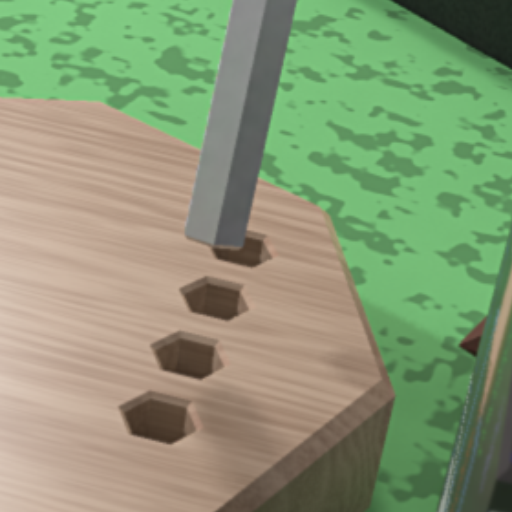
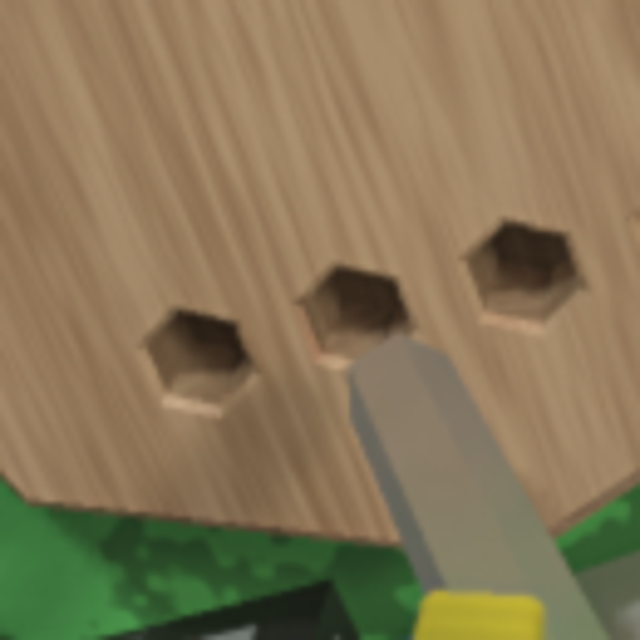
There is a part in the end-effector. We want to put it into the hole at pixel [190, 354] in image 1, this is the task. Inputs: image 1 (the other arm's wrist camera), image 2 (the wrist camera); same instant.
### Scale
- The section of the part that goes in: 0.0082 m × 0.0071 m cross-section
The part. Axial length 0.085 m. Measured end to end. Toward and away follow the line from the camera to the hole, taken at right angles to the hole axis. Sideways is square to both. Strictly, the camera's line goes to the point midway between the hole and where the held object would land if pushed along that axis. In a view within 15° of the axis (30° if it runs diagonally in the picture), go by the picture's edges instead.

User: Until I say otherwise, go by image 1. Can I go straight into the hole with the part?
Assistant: Not yet. Swing the part's back end 4 deg left and 20 deg towards the camera, pivoting on its tip. Twist it 19 deg counterclockwise, as seen from its back end. Move the part 0.8 mm left and 5.5 mm towards the camera. Then slide it straight in.
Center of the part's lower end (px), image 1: (212, 241)
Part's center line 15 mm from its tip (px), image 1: (239, 118)
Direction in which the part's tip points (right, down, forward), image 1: [-0.21, 0.93, 0.29]
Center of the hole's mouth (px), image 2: (356, 320)
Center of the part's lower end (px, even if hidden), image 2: (397, 384)
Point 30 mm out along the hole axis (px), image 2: (279, 535)
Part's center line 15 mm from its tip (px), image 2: (441, 473)
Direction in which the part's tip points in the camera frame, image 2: [-0.31, -0.45, 0.84]
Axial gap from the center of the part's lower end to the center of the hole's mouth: 13.1 mm
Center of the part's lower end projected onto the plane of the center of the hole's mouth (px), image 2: (423, 300)
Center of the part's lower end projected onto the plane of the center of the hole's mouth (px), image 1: (200, 330)
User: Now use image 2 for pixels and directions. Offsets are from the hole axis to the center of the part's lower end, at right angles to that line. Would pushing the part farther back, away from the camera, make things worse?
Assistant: No
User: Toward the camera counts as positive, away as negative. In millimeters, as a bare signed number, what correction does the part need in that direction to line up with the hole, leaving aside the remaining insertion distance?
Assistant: -3.5
